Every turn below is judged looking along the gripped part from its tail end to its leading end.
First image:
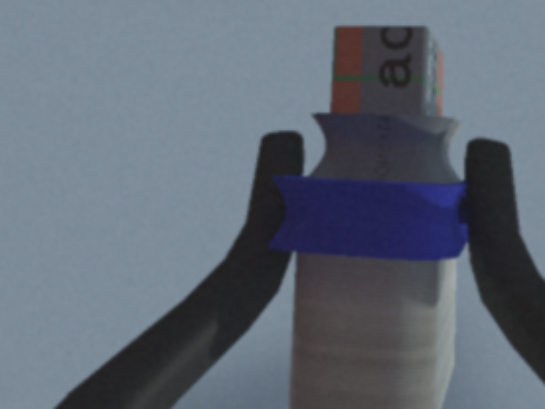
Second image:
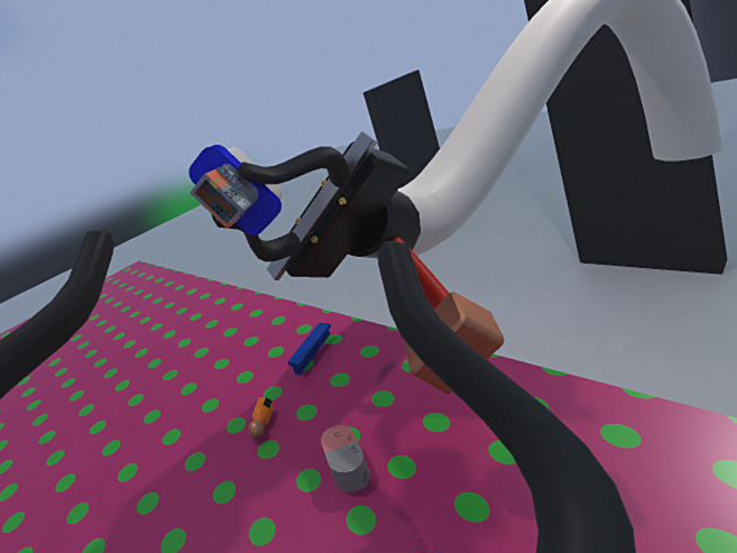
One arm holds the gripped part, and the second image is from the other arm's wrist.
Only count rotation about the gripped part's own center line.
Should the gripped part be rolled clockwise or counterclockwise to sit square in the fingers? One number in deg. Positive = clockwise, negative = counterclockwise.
10
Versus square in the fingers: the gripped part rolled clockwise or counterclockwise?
counterclockwise
